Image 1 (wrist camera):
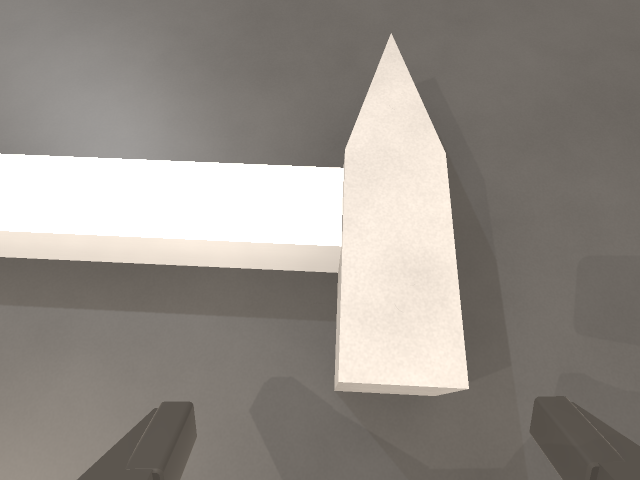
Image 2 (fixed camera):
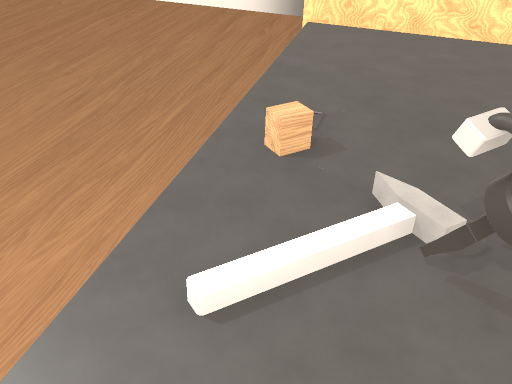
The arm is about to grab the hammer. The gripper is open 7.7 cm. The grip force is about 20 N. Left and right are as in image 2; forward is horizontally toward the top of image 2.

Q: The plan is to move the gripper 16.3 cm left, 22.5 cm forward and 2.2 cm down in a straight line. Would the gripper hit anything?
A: Yes.
